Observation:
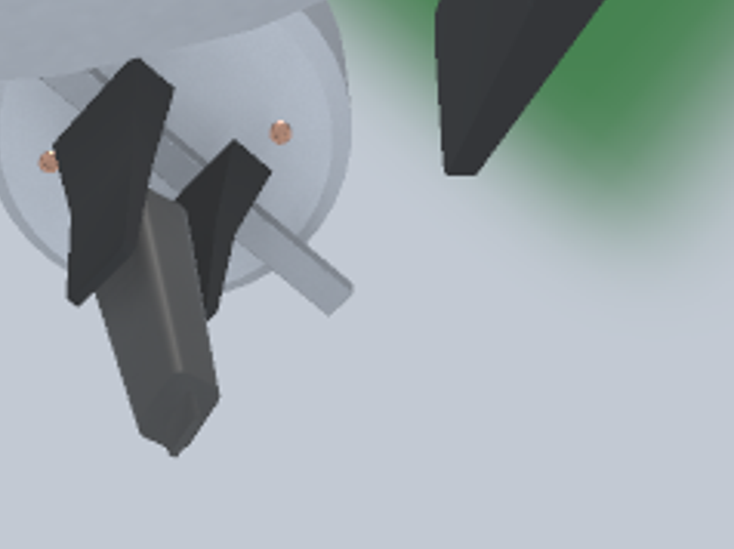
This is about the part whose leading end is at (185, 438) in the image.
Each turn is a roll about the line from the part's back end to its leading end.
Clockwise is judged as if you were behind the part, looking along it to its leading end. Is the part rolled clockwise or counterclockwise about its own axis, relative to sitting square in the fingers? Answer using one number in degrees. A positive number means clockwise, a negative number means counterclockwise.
10
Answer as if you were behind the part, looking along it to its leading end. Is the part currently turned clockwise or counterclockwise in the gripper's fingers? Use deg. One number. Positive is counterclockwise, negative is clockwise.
-10
